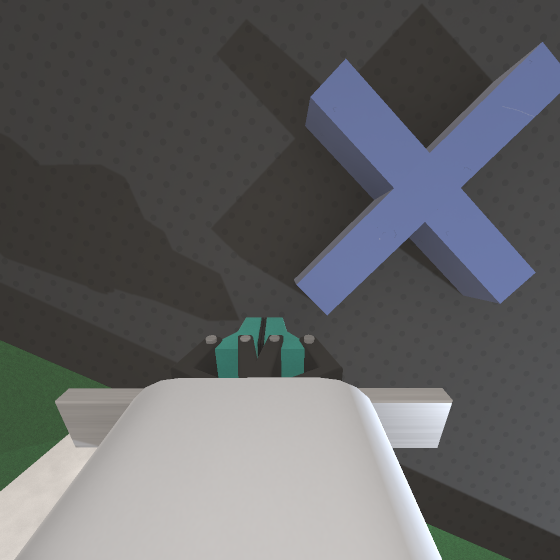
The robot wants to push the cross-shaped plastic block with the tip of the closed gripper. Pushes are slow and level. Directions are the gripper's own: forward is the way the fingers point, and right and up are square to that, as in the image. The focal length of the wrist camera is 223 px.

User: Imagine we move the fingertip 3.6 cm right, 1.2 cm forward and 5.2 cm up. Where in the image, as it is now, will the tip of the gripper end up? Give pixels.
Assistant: (331, 238)

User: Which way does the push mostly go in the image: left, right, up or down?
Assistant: up

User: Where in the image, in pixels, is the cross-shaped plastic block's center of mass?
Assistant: (413, 194)

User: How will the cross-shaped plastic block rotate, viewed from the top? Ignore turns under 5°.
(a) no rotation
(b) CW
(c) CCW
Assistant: b
